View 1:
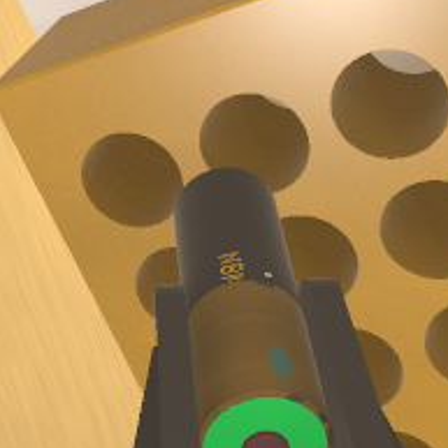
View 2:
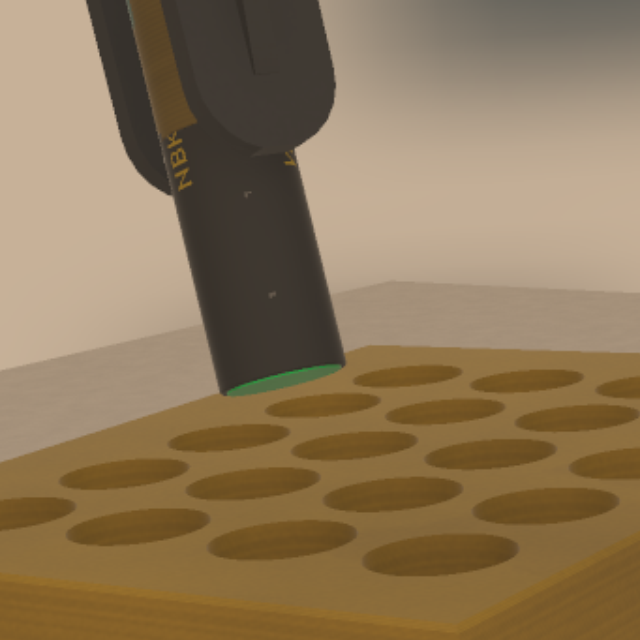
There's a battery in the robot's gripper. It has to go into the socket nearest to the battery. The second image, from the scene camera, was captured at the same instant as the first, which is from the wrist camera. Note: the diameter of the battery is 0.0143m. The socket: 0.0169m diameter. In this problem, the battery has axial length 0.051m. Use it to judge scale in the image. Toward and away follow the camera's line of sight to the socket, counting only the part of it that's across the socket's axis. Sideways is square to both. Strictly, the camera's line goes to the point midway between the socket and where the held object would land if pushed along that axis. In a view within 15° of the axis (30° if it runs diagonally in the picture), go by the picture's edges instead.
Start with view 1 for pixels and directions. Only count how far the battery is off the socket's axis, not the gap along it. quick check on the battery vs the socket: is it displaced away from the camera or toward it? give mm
away from the camera, 2.0 mm
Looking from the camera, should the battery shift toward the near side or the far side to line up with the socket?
Near side
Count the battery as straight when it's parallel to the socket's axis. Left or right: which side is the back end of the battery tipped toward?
Right
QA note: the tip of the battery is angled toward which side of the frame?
Left
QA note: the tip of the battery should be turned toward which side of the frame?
Right
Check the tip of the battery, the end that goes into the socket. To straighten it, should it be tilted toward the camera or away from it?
Toward the camera
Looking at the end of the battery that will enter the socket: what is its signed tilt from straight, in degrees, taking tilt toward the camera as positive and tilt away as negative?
-7°
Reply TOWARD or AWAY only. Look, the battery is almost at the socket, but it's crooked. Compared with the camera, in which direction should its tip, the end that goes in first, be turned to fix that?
TOWARD
